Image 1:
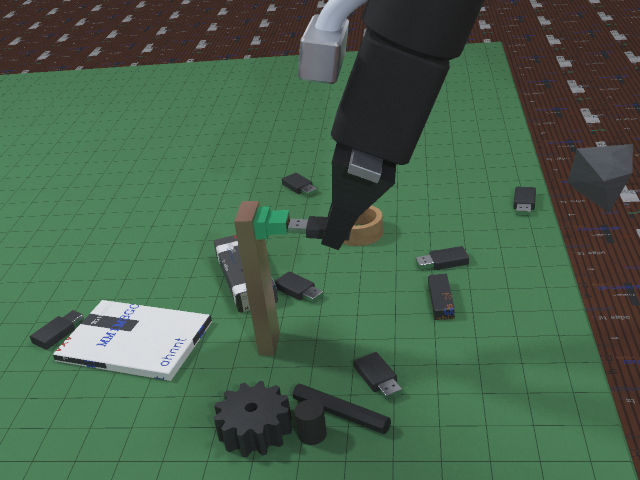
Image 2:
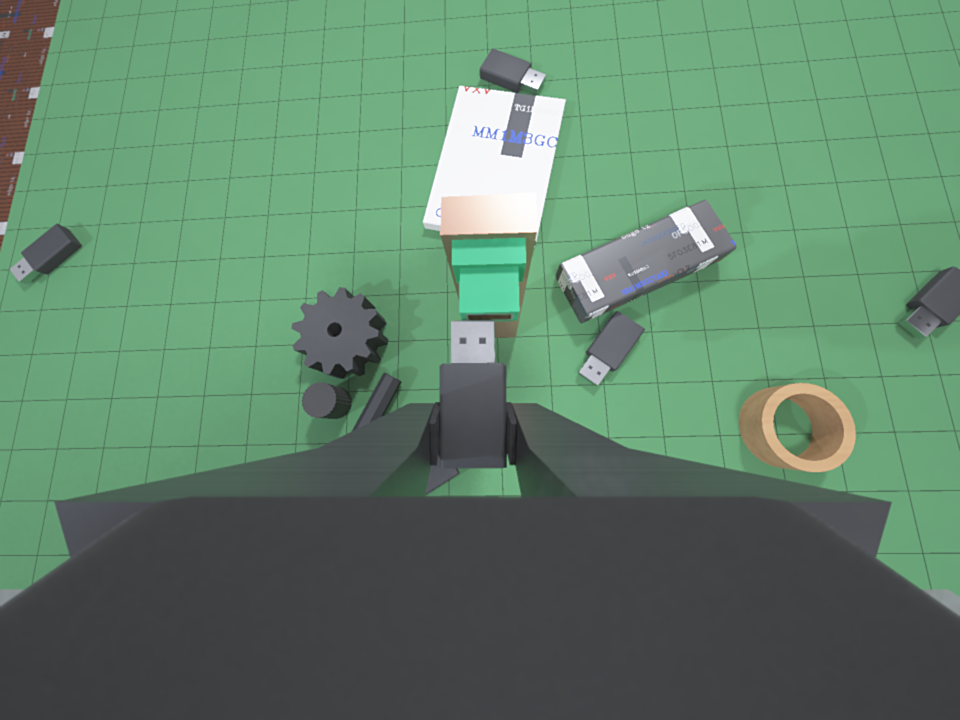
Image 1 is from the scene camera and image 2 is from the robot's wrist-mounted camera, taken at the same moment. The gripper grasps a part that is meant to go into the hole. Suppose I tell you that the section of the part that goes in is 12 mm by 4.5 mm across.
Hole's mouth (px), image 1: (288, 222)
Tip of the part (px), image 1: (289, 225)
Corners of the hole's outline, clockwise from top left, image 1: (288, 214), (289, 220), (287, 230), (286, 223)
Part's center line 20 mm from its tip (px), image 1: (319, 227)
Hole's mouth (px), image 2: (489, 317)
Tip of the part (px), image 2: (472, 322)
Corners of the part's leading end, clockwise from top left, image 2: (450, 320), (494, 320), (493, 323), (451, 323)
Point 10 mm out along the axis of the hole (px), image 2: (489, 351)
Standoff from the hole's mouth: 1.4 mm
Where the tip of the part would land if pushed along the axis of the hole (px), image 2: (472, 317)
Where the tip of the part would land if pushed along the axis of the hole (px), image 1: (287, 225)
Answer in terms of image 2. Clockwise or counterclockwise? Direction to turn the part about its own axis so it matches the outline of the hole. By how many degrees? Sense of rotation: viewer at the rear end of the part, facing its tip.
Counterclockwise, 4 deg
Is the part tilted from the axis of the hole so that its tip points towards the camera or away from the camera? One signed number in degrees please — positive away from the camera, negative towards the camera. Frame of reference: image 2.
-6
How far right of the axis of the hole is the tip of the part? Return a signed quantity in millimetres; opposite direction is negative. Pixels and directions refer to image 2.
-4.8
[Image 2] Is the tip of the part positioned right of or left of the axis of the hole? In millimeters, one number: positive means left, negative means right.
4.8
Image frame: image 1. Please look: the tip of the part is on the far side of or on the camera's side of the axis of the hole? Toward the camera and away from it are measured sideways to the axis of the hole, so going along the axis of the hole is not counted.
Camera's side
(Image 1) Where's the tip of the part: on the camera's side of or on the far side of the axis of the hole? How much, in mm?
Camera's side, 4.2 mm
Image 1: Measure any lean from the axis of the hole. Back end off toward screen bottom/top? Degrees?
Toward screen bottom, 5°
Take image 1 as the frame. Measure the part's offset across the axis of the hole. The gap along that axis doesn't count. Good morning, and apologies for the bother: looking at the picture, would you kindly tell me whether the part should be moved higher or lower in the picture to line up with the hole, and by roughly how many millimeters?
Higher, by 2.4 mm
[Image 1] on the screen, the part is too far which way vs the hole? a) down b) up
a
